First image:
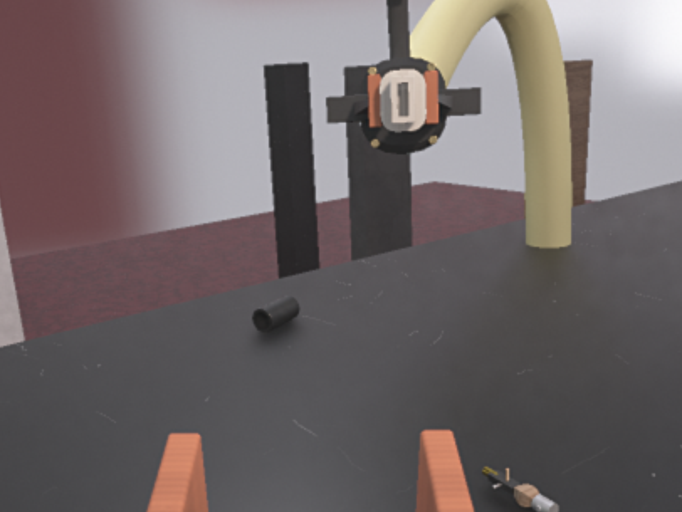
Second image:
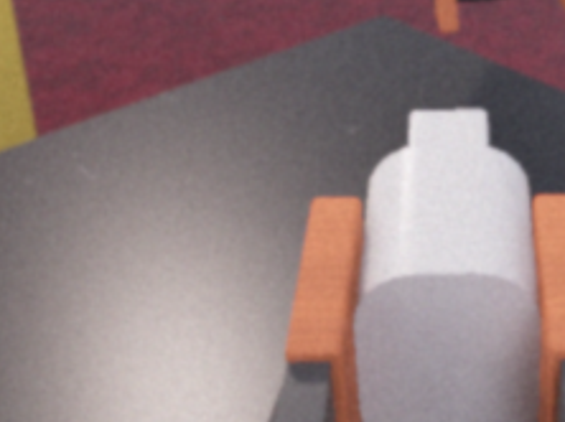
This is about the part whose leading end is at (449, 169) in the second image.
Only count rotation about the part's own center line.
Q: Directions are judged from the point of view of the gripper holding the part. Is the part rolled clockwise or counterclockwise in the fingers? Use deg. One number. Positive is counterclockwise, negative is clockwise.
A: 0
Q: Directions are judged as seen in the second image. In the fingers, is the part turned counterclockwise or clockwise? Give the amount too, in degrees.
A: 0°
